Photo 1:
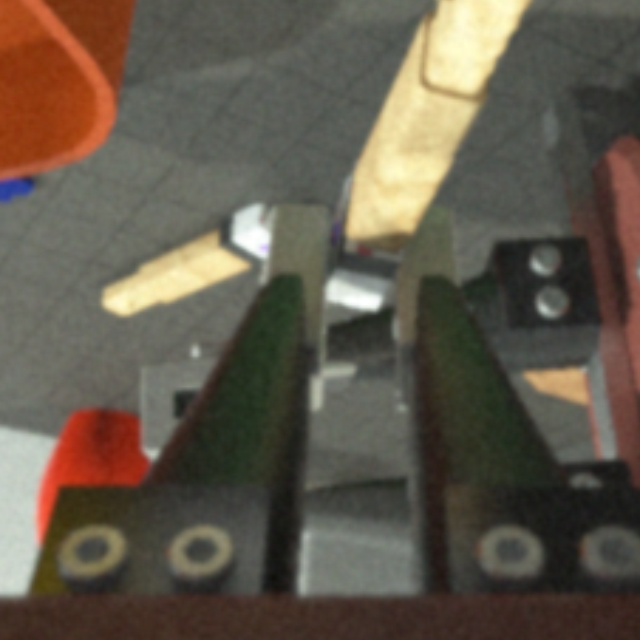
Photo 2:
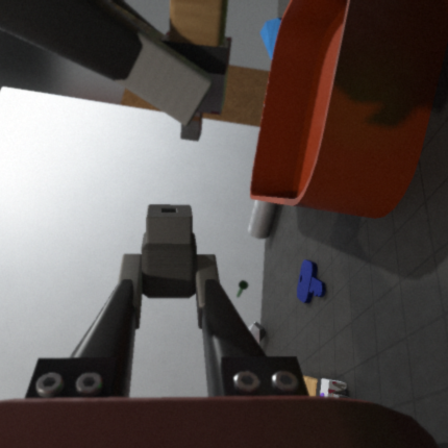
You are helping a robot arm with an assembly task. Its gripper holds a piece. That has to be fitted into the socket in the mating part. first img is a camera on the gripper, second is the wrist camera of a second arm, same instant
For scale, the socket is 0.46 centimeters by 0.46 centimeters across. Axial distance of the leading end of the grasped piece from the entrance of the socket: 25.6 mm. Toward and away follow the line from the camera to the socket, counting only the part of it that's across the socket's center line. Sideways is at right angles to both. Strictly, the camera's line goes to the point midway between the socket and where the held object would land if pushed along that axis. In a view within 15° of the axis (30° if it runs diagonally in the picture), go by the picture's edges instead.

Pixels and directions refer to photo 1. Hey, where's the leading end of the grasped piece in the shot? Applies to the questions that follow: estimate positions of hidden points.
(342, 282)

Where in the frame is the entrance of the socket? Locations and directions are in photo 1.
(188, 401)

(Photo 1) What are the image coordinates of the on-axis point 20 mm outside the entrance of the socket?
(150, 358)

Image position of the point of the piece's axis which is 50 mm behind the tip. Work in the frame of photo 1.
(455, 57)

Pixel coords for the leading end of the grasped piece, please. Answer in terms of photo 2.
(191, 136)

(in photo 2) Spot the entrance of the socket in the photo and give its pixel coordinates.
(169, 210)

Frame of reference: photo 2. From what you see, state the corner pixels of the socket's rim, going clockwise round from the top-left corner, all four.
(162, 208), (176, 208), (176, 212), (161, 212)

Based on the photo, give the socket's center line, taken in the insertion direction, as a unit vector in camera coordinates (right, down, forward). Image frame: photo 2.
[-0.02, 0.92, 0.40]

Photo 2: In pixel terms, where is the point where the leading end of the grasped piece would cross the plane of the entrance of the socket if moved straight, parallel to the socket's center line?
(188, 240)

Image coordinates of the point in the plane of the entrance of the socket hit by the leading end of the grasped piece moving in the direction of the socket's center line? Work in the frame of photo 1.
(365, 348)

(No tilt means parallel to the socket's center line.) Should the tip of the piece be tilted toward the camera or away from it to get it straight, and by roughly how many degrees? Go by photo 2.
Toward the camera, 20°

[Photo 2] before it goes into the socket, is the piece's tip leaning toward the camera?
no

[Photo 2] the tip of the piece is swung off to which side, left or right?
left

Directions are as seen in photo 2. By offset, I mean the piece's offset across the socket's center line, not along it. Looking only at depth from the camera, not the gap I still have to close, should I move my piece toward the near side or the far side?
Toward the far side.

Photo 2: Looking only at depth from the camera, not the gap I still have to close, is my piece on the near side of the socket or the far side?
It's on the near side.

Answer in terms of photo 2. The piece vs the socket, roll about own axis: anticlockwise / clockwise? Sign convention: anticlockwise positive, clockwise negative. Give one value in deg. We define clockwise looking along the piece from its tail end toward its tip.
-12

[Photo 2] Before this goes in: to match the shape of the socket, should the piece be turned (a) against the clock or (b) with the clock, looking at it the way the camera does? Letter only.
a
